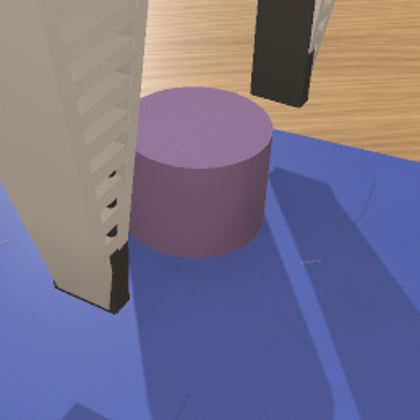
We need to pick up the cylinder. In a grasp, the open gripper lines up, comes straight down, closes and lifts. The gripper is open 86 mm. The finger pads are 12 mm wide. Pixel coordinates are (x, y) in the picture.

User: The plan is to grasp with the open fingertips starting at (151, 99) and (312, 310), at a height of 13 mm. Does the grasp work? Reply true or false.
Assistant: true
